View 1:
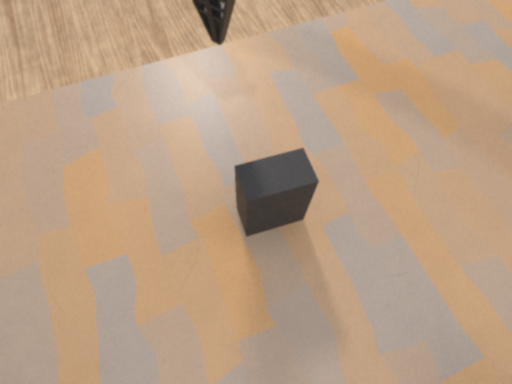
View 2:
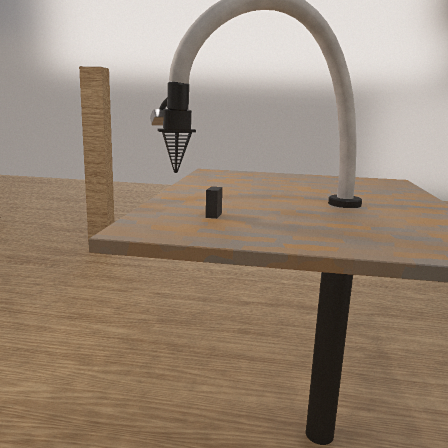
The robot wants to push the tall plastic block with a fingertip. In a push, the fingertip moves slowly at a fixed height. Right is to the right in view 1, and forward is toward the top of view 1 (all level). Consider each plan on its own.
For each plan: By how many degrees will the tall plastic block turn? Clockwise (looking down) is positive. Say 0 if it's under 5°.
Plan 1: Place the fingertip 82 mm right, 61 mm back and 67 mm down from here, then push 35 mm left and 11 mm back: -35
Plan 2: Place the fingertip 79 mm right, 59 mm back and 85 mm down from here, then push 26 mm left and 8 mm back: -24
